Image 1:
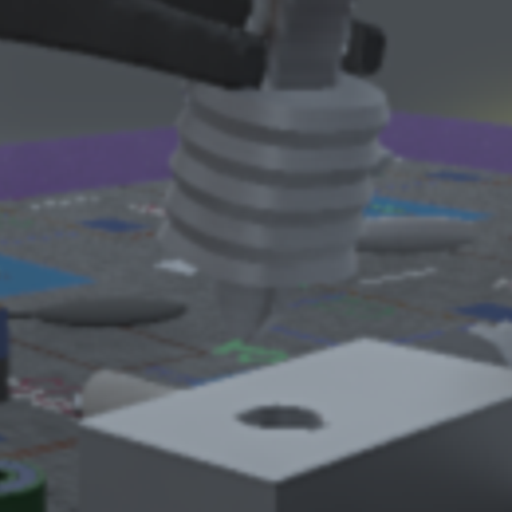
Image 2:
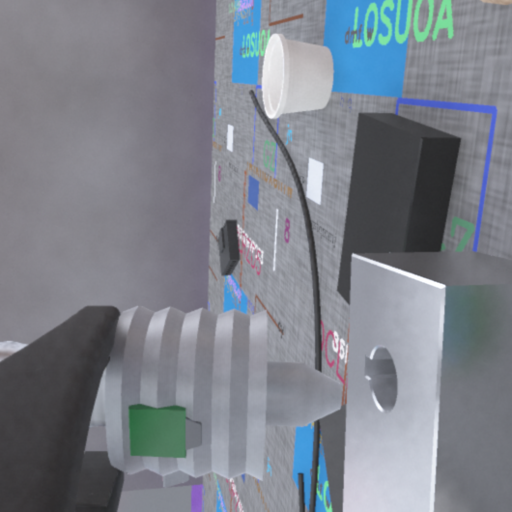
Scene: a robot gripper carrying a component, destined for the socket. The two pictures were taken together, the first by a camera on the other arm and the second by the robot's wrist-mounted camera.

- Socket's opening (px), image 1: (278, 416)
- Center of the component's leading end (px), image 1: (241, 333)
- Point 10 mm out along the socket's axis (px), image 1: (279, 354)
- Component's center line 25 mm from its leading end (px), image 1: (269, 184)
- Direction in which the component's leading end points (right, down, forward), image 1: [-0.14, 0.93, 0.35]
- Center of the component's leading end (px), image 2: (339, 395)
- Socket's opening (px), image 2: (382, 378)
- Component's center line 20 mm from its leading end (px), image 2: (233, 391)
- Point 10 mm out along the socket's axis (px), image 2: (335, 381)
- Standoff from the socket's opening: 12 mm
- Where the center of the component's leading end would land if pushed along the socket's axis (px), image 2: (399, 392)
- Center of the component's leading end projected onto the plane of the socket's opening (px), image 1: (241, 407)
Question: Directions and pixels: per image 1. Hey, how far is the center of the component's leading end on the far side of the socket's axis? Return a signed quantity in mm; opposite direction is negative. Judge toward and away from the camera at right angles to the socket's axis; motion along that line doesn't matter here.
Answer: 5
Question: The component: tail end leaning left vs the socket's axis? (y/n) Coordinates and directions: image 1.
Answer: No
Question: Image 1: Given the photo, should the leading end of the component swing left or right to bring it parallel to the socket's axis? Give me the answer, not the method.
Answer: Right
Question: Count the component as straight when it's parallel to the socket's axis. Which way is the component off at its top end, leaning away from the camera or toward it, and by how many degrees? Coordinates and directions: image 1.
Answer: Toward the camera, 9.5°
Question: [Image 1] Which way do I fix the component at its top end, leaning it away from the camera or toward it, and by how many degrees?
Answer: Away from the camera, 9.5°
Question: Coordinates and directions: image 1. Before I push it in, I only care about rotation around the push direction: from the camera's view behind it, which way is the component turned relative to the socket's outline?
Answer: Clockwise
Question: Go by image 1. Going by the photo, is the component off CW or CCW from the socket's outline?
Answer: It's off 12.5° CW.
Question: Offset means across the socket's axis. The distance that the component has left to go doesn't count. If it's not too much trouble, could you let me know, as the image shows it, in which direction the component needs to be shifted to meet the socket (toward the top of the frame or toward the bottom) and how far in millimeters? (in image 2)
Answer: Toward the top of the frame, 3 mm
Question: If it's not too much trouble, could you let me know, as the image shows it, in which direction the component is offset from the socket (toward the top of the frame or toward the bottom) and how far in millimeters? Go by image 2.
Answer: Toward the bottom of the frame, 3 mm
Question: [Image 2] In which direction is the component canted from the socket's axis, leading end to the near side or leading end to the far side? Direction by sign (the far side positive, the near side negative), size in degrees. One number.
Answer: -12.4
